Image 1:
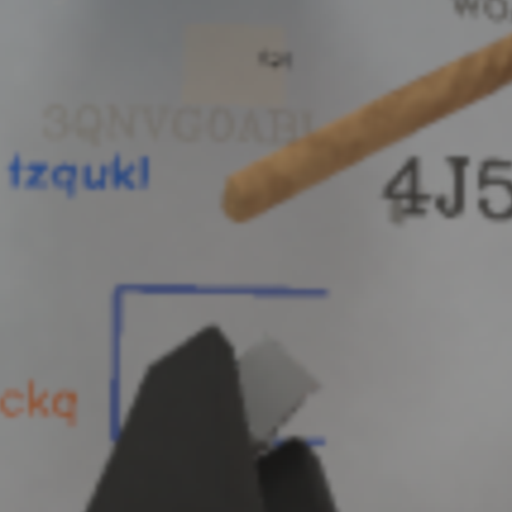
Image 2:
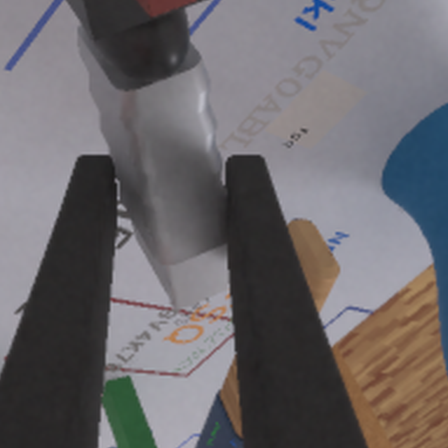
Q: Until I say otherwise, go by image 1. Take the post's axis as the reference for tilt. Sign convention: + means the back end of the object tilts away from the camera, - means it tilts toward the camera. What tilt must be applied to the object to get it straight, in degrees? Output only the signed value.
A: -8

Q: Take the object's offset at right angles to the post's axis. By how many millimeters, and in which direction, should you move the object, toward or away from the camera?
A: 3 mm away from the camera

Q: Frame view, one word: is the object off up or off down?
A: down

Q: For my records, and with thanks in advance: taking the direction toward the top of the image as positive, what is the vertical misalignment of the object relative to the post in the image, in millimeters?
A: -25 mm

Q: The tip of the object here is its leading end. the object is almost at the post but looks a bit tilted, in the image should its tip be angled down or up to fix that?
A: its tip should be angled down.

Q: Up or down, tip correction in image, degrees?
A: Down 17°

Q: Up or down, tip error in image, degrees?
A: Up 17°
